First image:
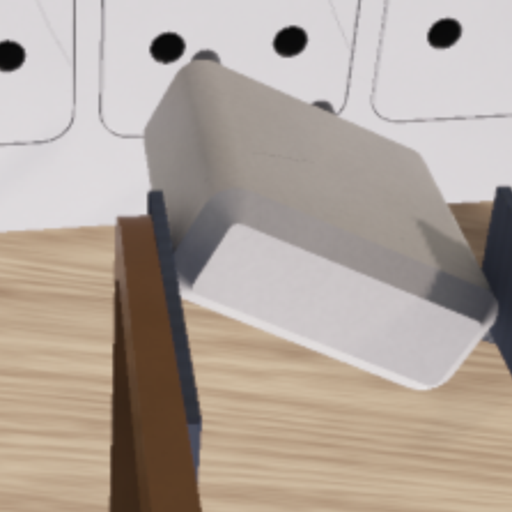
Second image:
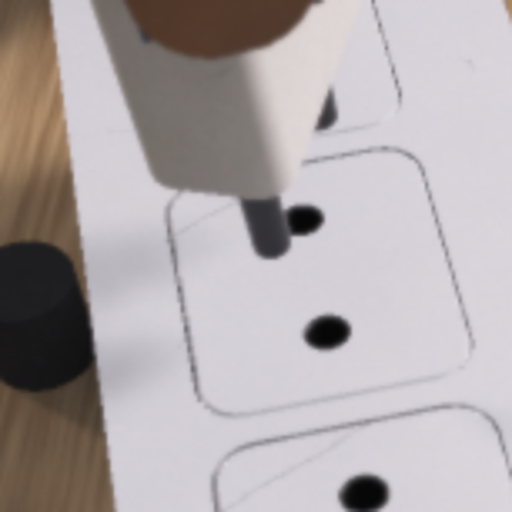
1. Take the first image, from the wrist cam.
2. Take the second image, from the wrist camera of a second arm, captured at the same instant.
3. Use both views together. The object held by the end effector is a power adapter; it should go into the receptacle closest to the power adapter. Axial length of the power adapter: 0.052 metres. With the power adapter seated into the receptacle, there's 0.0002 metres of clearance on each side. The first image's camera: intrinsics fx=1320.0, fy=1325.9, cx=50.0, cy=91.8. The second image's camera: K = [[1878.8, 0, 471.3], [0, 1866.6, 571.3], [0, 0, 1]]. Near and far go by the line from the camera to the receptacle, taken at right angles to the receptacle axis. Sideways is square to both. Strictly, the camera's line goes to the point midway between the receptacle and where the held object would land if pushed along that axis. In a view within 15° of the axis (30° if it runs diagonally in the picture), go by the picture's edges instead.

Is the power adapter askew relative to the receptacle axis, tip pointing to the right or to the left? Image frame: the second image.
Right
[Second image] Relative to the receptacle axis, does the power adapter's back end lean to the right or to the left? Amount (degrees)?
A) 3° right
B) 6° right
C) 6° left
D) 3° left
D
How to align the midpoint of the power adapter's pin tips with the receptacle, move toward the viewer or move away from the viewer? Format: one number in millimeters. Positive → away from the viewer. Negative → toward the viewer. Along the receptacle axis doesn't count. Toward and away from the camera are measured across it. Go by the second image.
-2.1
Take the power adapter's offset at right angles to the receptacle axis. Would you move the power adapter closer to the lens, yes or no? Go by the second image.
Yes
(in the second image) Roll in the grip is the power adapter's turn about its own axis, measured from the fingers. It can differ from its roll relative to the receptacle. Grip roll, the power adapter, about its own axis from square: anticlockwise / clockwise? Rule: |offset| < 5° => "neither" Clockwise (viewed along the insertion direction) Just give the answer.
Clockwise
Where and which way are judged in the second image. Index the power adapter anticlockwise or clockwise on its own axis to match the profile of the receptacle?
Anticlockwise
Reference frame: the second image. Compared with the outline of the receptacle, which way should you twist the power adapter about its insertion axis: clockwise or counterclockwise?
Twist it counterclockwise.
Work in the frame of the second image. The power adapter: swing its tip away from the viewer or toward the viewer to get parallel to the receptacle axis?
Toward
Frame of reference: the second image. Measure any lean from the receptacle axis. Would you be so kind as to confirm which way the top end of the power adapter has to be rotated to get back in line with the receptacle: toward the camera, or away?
Away
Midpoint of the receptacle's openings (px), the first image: (229, 44)
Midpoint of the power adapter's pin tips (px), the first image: (262, 86)
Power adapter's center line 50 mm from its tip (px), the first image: (334, 296)
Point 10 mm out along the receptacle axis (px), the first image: (244, 77)
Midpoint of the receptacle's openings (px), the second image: (313, 274)
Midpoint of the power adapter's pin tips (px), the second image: (297, 182)
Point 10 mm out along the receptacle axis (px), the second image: (302, 212)
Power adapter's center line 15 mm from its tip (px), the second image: (272, 86)
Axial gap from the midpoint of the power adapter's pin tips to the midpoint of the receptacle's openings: 12.6 mm
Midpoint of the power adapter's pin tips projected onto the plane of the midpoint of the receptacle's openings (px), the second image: (311, 262)
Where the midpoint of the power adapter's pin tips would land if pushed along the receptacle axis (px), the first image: (242, 44)
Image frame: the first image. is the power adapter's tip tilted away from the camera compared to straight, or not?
yes
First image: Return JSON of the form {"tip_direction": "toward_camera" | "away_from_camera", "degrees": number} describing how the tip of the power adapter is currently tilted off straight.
{"tip_direction": "away_from_camera", "degrees": 5}
